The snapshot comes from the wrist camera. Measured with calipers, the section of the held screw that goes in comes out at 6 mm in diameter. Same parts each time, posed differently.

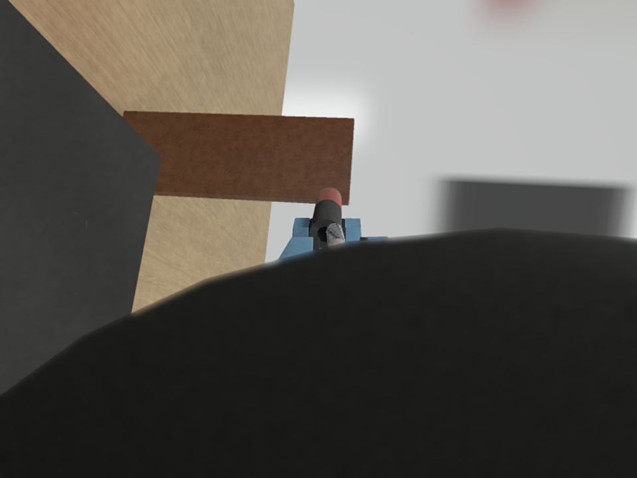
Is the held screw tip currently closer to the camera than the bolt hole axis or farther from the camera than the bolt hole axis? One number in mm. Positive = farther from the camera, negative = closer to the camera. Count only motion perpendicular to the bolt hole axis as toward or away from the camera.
-1.9
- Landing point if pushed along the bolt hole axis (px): (334, 230)
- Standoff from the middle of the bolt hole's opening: 0.5 mm

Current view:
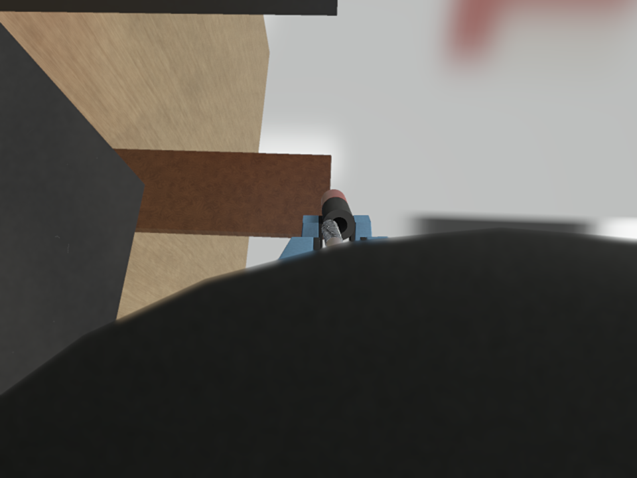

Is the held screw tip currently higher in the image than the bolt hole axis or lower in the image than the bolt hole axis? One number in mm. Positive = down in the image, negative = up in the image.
0.5
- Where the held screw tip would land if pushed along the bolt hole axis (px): (329, 226)

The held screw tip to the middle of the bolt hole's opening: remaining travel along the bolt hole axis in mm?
Can't tell exactly from nearly end-on: probably 0 to 9 mm. A side view would help.

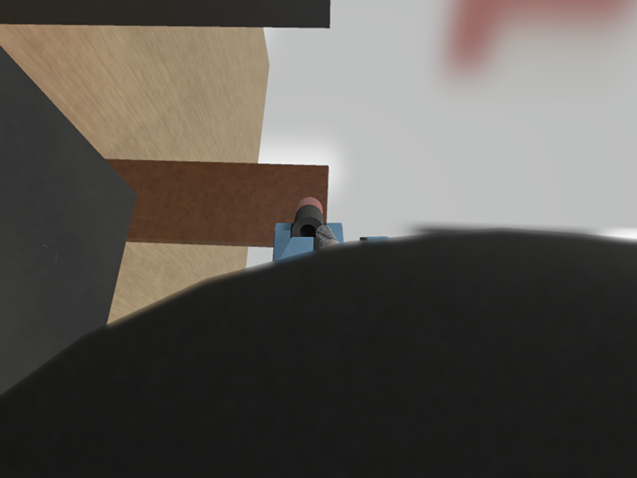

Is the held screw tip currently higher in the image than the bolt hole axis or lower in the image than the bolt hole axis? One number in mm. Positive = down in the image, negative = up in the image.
0.0
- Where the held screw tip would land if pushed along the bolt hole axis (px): (323, 232)

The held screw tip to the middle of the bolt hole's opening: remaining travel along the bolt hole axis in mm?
Can't tell exactly from nearly end-on: probably 0 to 8 mm. A side view would help.

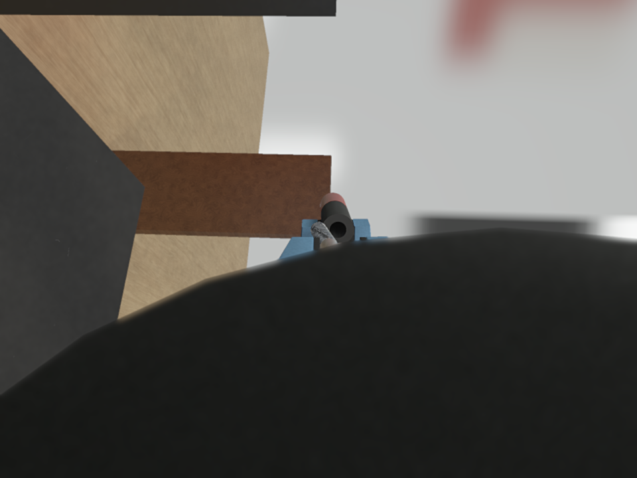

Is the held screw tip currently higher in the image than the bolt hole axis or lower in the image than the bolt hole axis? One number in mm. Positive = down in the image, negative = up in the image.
-0.2
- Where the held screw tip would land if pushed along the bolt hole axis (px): (318, 229)

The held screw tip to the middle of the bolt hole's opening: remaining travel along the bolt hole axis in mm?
Can't tell exactly from nearly end-on: probably 0 to 9 mm. A side view would help.

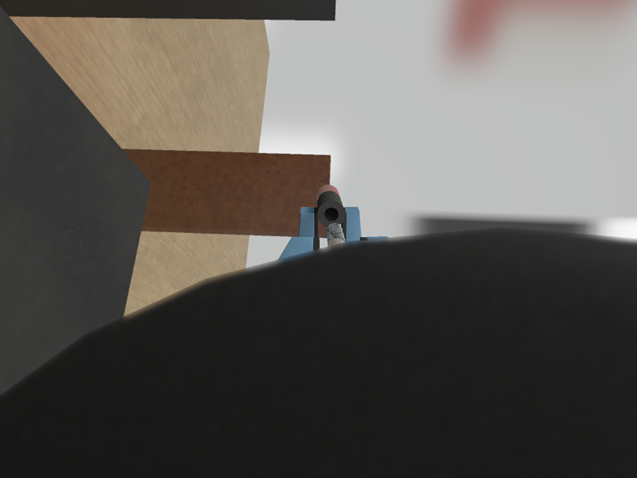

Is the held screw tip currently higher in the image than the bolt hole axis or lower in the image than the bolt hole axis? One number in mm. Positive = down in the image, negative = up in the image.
0.0
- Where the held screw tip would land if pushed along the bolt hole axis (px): (331, 214)

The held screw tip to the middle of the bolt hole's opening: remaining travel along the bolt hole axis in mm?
Can't tell exactly from nearly end-on: probably 18 to 37 mm. A side view would help.

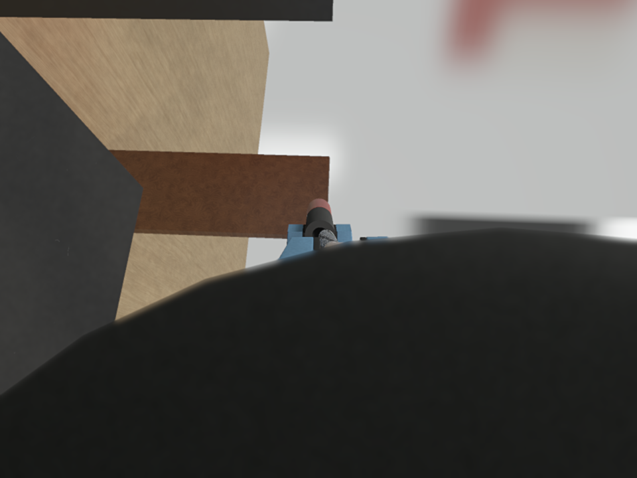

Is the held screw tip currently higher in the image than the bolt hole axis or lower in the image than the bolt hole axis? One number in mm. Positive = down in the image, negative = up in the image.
-2.1
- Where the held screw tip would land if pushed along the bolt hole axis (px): (325, 229)
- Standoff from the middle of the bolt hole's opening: 11.1 mm

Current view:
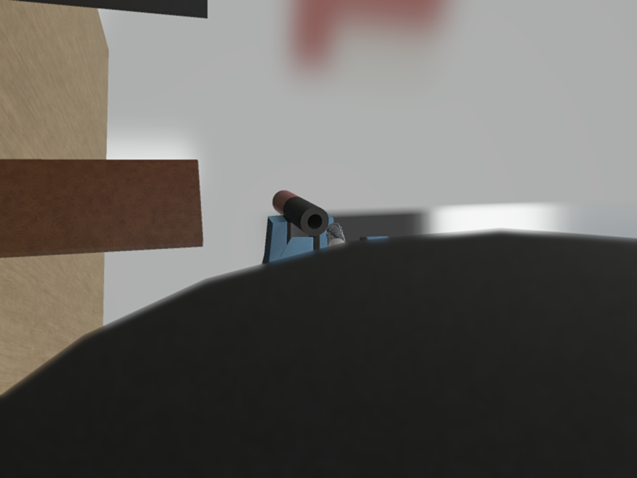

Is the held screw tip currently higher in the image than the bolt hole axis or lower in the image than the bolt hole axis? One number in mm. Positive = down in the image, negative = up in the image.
0.2
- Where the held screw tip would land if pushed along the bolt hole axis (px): (320, 221)
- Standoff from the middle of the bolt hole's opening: 14.9 mm

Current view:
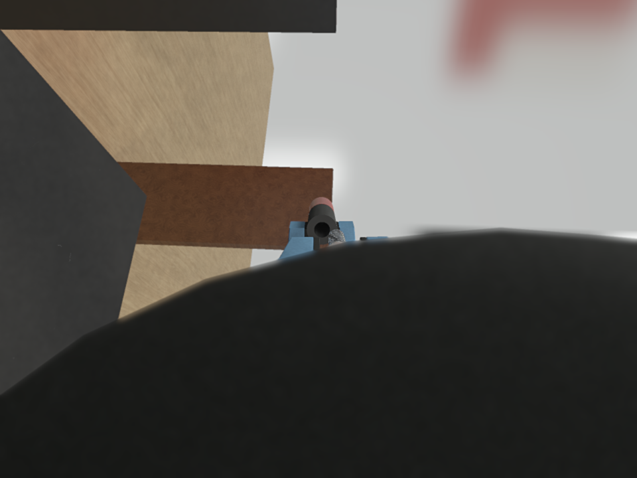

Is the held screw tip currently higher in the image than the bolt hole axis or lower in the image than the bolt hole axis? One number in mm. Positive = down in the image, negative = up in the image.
0.8
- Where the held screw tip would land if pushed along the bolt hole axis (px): (335, 231)

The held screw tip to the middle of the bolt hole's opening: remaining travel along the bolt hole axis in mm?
Can't tell exactly from nearly end-on: probably 0 to 17 mm. A side view would help.
